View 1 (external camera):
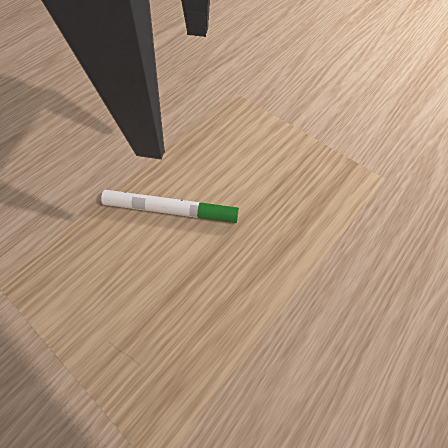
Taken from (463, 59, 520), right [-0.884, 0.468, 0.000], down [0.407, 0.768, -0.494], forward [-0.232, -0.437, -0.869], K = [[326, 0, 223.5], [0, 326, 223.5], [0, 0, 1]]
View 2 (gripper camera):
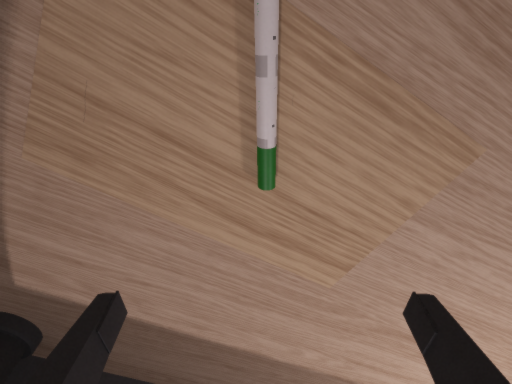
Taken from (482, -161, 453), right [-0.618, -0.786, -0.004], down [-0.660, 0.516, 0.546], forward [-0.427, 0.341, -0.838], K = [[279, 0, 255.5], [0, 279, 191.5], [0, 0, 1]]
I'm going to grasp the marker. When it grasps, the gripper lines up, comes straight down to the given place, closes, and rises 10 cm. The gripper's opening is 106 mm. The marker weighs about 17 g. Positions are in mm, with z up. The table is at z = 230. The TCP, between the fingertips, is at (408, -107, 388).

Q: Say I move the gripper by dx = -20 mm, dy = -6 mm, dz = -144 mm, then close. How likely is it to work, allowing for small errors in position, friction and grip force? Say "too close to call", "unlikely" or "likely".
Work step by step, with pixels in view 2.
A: Open fingertips: (217, 158) and (344, 158)
Their height above the table: 14 mm
Way in: clear.
The fingers overlap it by 2 mm from their tips.
They only catch its edge, so the first finger pushes it aside.
Answer: unlikely

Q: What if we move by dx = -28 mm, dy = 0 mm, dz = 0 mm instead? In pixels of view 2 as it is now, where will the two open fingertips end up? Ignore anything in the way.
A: (178, 334) and (433, 335)

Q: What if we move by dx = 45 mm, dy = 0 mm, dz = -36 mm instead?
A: (68, 171) and (325, 171)
